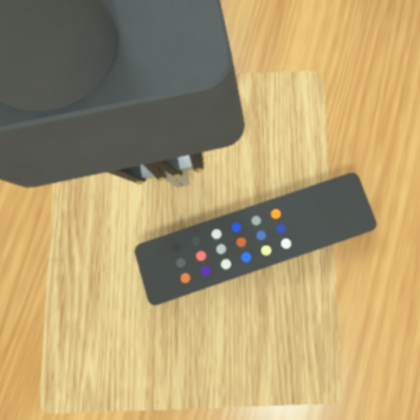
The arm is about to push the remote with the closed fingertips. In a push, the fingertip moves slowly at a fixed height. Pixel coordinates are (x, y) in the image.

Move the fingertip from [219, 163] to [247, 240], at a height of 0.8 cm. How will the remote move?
It slides, and turns counterclockwise by about 10° (seen from above).
